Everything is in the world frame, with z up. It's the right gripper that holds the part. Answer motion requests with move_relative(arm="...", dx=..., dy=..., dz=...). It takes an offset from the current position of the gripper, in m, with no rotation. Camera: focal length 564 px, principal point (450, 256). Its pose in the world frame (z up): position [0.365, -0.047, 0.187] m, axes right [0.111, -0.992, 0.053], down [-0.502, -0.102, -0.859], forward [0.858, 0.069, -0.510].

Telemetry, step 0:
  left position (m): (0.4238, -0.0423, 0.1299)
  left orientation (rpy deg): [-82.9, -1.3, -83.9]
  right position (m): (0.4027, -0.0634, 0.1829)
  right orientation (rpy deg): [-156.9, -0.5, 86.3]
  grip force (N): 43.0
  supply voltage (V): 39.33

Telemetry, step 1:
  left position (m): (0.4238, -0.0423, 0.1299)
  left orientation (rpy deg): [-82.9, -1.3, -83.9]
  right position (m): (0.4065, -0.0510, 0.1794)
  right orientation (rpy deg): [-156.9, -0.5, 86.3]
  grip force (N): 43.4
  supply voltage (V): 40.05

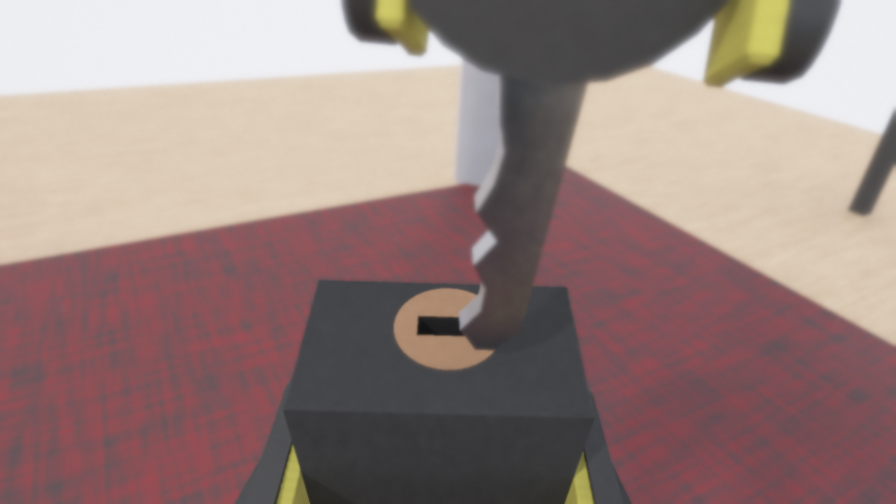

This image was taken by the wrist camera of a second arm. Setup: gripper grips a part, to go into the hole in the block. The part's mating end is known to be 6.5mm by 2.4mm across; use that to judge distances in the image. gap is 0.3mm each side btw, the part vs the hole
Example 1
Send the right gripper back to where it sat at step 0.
move_relative(arm="right", dx=-0.0038, dy=-0.0124, dz=0.0035)
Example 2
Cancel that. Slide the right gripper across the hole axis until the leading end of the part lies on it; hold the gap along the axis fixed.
move_relative(arm="right", dx=0.0041, dy=0.0042, dz=0.0008)
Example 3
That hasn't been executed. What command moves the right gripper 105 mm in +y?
move_relative(arm="right", dx=0.0000, dy=0.1050, dz=0.0000)
